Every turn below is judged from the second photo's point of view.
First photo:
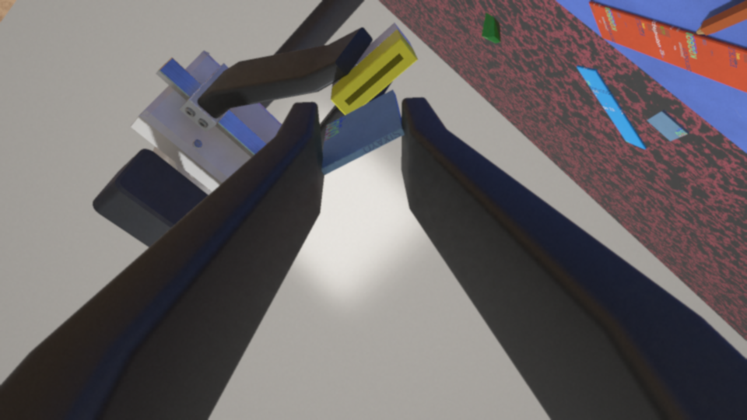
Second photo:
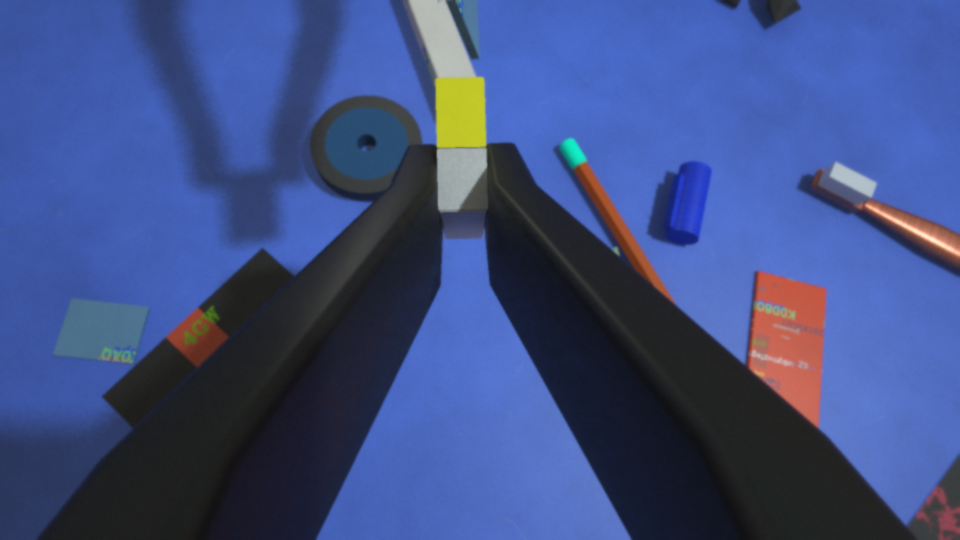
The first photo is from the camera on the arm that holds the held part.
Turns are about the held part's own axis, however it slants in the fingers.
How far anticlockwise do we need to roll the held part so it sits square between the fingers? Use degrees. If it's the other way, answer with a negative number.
27
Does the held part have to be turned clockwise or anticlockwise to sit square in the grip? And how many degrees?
27° anticlockwise
